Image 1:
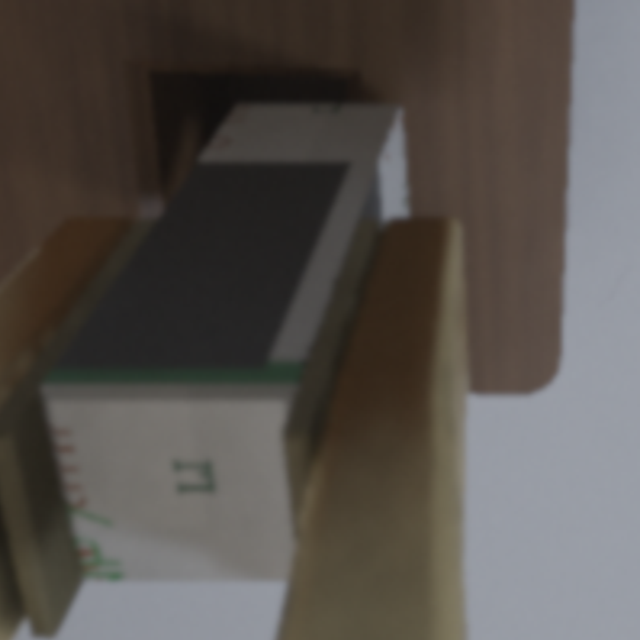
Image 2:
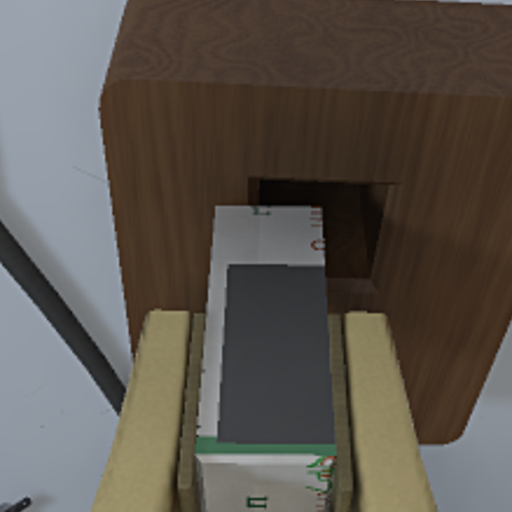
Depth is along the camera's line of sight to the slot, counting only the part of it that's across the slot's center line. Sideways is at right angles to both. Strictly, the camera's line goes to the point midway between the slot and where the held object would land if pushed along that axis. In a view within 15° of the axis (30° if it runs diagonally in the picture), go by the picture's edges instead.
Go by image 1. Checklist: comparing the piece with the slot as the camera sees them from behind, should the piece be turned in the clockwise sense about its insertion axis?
Yes

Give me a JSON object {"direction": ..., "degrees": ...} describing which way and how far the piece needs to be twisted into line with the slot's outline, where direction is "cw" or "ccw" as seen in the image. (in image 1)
{"direction": "cw", "degrees": 2}

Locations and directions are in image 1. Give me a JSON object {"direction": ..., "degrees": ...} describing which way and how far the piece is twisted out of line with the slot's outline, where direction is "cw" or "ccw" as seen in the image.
{"direction": "ccw", "degrees": 2}

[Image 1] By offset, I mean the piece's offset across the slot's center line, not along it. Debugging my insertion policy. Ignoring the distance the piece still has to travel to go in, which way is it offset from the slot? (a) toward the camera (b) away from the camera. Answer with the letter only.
a

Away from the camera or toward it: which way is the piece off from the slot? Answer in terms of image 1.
toward

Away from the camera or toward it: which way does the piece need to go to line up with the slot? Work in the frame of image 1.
away

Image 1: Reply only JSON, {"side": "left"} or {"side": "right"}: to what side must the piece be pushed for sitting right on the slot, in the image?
{"side": "left"}
